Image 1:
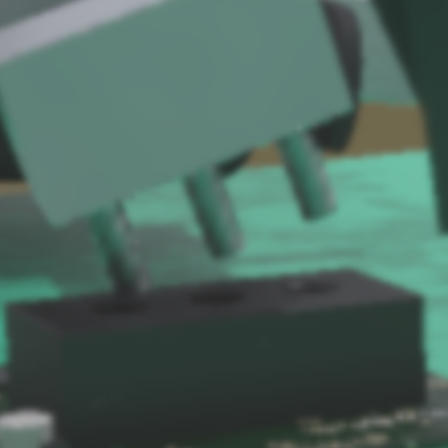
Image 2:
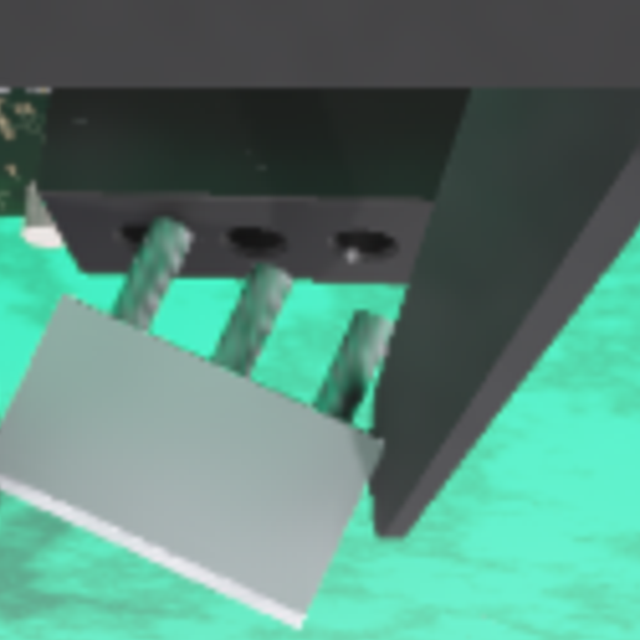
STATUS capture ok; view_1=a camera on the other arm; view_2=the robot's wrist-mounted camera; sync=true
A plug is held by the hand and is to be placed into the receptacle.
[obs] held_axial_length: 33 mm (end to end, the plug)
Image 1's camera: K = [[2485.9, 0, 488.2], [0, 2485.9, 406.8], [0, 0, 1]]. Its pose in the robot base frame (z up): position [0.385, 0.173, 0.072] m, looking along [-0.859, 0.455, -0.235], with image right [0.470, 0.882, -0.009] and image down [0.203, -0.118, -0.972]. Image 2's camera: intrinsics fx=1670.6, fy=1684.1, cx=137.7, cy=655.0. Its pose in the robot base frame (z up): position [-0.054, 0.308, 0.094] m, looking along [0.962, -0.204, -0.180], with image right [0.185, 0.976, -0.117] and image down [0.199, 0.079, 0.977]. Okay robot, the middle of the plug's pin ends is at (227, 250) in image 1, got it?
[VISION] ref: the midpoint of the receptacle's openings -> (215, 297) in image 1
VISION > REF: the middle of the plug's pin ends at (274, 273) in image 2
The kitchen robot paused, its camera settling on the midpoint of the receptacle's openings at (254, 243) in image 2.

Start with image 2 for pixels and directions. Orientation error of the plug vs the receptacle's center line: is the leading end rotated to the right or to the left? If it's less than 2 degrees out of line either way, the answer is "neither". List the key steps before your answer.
Leading end at (274, 273)
30 mm back along its center line: (154, 527)
If it were straight, that would be at (244, 545)
The difference has a component of 92.0 px to the left
At about 9.47 px/mm, that's 92.0 / 9.47 = 9.7 mm
Its back end leans asin(9.7 / 30) = 19° that way, so its leading end points to the right
Answer: Right
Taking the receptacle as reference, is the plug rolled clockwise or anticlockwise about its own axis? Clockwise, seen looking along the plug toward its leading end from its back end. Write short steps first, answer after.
Across its leading end, its midline runs from (155, 220) to (394, 328)
Matched to the receptacle, that would run from (157, 228) to (394, 321)
So it's rolled about 10° clockwise
Answer: Clockwise
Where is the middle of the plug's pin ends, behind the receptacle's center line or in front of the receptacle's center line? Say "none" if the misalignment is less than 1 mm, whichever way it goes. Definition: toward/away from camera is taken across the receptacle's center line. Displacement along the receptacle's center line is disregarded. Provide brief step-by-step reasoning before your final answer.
Image 2: leading end at (274, 273), receptacle at (254, 243)
Image 1: leading end at (227, 250), receptacle at (215, 297)
Let g be the gap along the axis, d the offset away from image 2's camera, and s the offset to the right in image 2
s ≈ 2.5 mm
In image 2 it looks 3.0 mm out along the axis: 0.91 g + 0.41 d = 3.0
In image 1 it looks 5.5 mm out along the axis: 0.98 g - 0.19 d + 0.04 s = 5.5
Solving: g = 4.8 mm, d = -3.4 mm
Answer: In front
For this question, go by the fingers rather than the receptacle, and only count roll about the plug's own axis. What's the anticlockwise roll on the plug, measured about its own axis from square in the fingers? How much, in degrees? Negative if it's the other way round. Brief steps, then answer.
Across its leading end, its midline runs from (155, 220) to (394, 328)
Square in the fingers, that would run from (155, 217) to (393, 330)
So it's rolled about 3° anticlockwise
Answer: 3
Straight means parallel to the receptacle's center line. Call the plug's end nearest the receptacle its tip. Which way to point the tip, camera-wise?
Away from the camera.
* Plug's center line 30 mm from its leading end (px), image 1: (142, 16)
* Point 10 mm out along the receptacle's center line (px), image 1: (212, 212)
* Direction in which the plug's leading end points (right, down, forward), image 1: [0.28, 0.86, 0.43]
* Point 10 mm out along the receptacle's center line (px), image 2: (244, 329)
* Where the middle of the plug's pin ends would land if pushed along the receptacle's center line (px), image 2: (278, 231)
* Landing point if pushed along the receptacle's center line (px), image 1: (229, 290)
